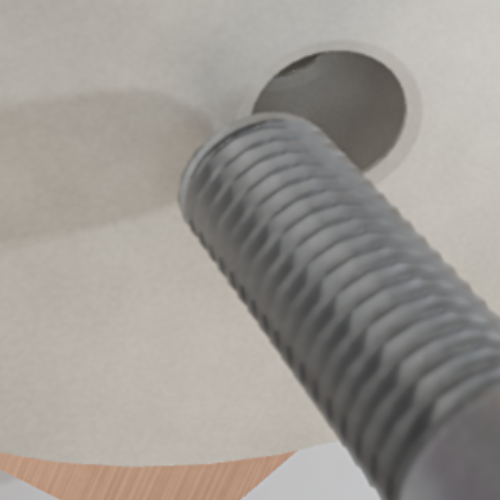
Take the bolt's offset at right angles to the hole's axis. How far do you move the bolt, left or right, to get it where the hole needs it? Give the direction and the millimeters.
11.6 mm right

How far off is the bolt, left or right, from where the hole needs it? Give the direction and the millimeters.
11.6 mm left

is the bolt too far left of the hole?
yes

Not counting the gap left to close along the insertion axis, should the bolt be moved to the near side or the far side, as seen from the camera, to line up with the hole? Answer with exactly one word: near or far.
far

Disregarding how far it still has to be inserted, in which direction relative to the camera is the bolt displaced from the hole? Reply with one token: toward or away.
toward

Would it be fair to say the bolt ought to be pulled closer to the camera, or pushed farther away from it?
pushed

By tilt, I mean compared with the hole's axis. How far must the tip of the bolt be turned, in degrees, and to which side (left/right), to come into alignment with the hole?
9 degrees, right

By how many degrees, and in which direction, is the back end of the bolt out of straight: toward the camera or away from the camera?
6°, away from the camera
